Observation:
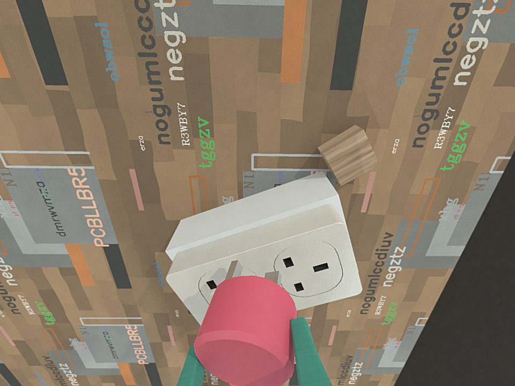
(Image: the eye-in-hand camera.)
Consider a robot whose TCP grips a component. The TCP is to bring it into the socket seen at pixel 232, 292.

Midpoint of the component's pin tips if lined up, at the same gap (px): (231, 306)

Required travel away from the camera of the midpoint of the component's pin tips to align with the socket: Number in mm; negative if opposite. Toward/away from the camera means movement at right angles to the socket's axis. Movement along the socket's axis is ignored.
+26.3
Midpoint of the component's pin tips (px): (261, 275)
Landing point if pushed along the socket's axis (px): (260, 262)

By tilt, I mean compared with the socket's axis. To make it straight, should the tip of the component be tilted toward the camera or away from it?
The tip should be tilted 4° away from the camera.

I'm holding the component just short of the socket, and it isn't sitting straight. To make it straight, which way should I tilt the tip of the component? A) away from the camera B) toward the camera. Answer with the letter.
A

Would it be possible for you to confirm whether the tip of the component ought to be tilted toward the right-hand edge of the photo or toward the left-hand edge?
It ought to be tilted toward the left-hand edge.

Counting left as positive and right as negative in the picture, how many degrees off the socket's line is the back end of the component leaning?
11°
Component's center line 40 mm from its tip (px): (244, 351)
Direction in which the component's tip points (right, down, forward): [0.18, -0.50, 0.85]

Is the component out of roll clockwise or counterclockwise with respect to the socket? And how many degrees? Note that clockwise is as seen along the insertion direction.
Counterclockwise, 2°

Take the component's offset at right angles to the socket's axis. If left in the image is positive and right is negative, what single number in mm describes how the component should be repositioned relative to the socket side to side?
+16.1 mm

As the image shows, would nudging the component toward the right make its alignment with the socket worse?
Yes
